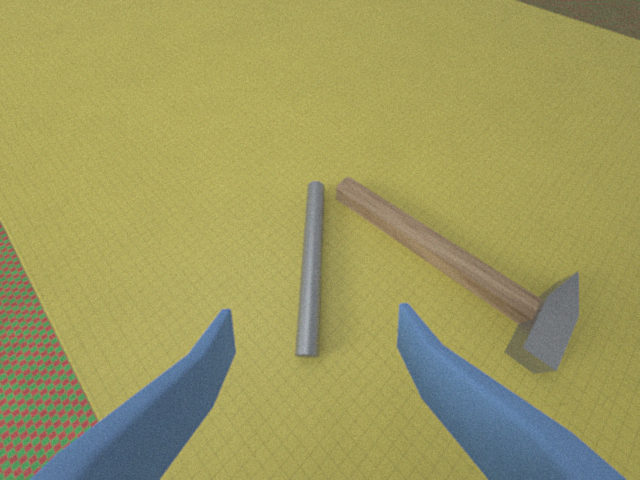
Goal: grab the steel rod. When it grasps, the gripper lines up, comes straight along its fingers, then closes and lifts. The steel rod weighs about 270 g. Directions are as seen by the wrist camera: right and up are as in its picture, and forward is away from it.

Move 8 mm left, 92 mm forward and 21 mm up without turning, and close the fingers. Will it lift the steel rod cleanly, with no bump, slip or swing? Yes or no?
No

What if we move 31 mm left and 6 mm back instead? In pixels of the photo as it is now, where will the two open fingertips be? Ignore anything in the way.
(153, 336) and (327, 331)

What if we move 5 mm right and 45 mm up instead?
(244, 227) and (408, 223)

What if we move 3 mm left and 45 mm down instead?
(227, 436) and (391, 429)

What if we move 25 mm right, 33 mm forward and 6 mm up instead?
(298, 300) and (426, 296)
